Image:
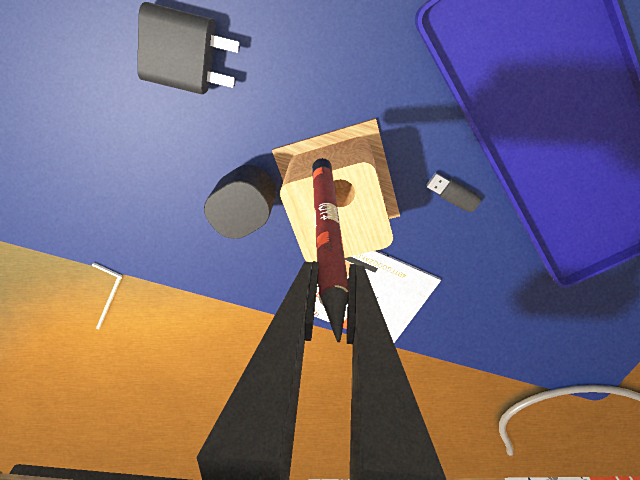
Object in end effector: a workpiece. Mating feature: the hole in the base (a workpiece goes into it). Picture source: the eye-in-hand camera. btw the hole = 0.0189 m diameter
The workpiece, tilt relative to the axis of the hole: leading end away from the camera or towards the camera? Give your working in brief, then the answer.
If it were straight, the workpiece would be seen about 20° from end-on
It's seen about 24° from end-on
Its rear end leans 24 - 20 = 4° away from the camera, so its leading end points towards the camera
=> towards

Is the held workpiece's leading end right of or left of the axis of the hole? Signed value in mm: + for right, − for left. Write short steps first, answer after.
Leading end at (321, 166), hole at (340, 193)
Gap along the axis ≈ 18.2 mm
Pushed straight in, it lands at (323, 156)
Its miss has a component of 18.8 px left
Scale that way ≈ 1.64 px/mm
Offset = 18.8 / 1.64 = 11.5 mm
=> -11.5

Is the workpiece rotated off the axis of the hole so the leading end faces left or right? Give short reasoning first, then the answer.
Leading end at (321, 166)
50 mm back along its center line: (326, 211)
If it were straight, that would be at (317, 203)
The difference has a component of 8.5 px right
At about 2.17 px/mm, that's 8.5 / 2.17 = 3.9 mm
Its rear end leans asin(3.9 / 50) = 4° that way, so its leading end points left
=> left

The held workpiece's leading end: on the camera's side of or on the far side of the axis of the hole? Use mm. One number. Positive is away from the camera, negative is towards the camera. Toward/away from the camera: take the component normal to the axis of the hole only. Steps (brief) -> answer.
Leading end at (321, 166), hole at (340, 193)
Gap along the axis ≈ 18.2 mm
Pushed straight in, it lands at (323, 156)
Its miss has a component of 36.3 px towards the camera
Scale that way ≈ 1.55 px/mm
Offset = 36.3 / 1.55 = 23.4 mm
=> -23.4

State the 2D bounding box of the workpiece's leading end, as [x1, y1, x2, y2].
[313, 159, 329, 173]

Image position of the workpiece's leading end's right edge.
(329, 166)

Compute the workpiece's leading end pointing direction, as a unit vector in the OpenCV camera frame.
[-0.04, -0.55, 0.83]

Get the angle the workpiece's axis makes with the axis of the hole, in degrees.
6
